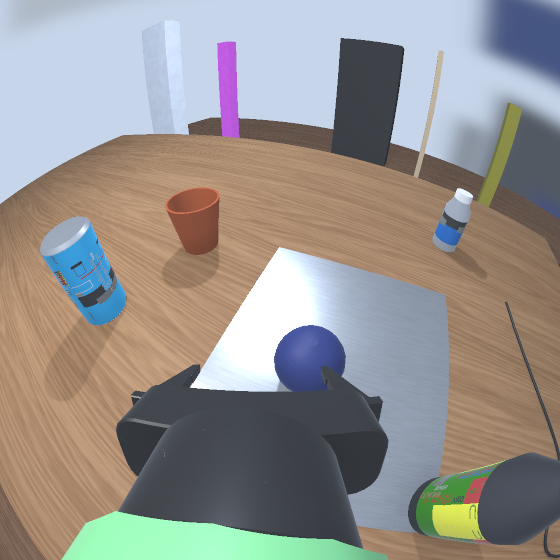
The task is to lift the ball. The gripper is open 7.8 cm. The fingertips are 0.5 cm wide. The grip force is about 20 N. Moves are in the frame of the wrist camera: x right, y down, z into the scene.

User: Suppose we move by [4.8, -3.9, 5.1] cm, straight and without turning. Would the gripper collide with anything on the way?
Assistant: No

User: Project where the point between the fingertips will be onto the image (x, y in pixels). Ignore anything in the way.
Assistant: [323, 302]

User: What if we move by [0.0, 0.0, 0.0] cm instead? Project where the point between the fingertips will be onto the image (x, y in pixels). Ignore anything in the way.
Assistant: [259, 370]

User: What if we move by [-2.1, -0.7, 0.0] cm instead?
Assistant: [226, 358]
